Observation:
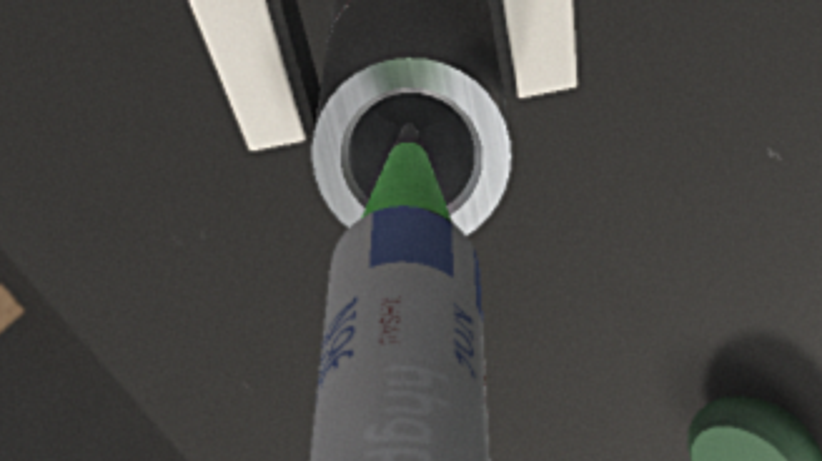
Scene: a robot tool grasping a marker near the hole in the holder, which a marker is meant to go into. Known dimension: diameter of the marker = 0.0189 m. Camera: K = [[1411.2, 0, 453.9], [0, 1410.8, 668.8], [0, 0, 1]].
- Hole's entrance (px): (411, 159)
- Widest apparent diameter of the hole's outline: 127 px
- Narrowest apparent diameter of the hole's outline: 122 px
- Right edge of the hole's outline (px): (475, 161)
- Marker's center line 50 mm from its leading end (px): (404, 298)
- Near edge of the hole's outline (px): (413, 95)
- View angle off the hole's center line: 24°
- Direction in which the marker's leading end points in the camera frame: [-0.01, -0.69, 0.72]
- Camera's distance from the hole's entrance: 22.7 cm
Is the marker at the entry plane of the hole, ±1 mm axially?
Yes
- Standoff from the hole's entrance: 0 mm
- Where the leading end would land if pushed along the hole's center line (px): (409, 128)
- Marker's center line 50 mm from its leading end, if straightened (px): (404, 298)
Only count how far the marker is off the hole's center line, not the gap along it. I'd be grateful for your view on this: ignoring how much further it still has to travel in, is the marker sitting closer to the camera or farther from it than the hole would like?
closer
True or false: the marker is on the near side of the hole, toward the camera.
True
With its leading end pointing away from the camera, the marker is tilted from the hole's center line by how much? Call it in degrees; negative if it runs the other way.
0
